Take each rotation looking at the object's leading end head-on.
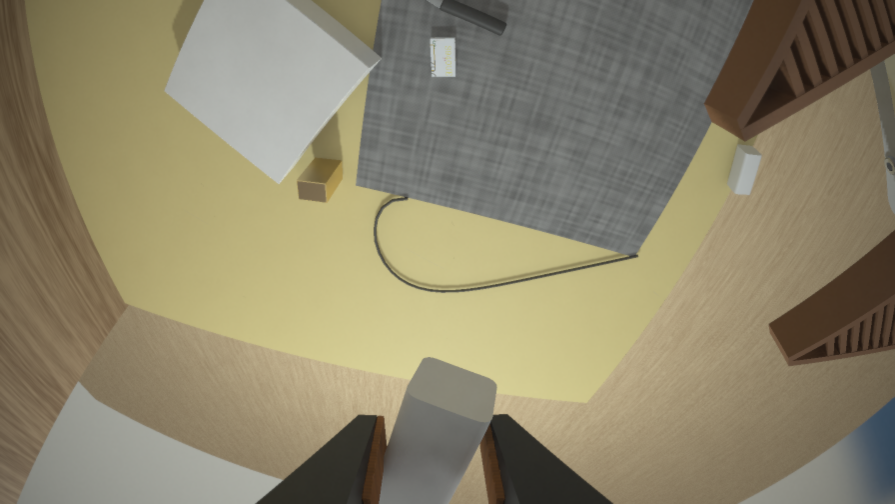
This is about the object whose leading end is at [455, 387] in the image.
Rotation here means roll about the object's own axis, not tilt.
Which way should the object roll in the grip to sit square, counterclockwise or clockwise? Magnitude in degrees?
13.2° counterclockwise
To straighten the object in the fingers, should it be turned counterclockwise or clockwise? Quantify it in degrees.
13.2° counterclockwise
